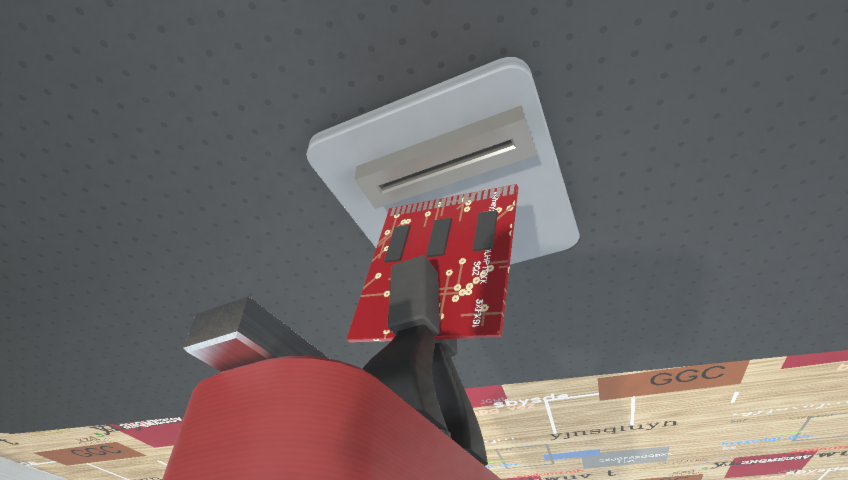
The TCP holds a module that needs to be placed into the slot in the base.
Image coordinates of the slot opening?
[443, 167]
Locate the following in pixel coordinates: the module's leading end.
[449, 198]
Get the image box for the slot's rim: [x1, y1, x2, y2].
[378, 140, 513, 192]
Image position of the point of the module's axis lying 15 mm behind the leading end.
[441, 236]
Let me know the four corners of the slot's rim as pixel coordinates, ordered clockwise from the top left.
[378, 187], [511, 140], [513, 146], [382, 192]
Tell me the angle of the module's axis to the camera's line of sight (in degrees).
48
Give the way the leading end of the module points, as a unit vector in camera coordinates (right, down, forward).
[0.20, -0.78, 0.59]
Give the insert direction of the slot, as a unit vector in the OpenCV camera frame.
[0.00, -0.74, 0.68]
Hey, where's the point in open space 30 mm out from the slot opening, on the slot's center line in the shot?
[446, 239]
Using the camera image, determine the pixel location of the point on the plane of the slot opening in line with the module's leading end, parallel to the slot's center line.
[448, 182]
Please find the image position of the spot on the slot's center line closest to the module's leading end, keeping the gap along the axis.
[444, 183]
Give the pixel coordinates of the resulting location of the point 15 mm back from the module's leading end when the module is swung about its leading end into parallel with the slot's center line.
[451, 233]
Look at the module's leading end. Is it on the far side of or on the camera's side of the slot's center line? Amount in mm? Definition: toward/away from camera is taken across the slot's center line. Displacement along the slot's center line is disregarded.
6 mm to the far side
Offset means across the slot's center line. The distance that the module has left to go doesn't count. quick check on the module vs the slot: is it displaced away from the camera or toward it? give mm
away from the camera, 6 mm
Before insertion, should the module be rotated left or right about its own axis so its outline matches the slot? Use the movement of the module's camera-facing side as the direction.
Right
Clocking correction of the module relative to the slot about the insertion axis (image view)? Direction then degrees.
CW 2 deg
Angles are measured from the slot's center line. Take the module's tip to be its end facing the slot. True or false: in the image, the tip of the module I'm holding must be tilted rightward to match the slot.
False
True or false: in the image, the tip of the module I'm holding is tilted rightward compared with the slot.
True
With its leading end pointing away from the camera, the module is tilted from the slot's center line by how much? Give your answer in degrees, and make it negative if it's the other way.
-5
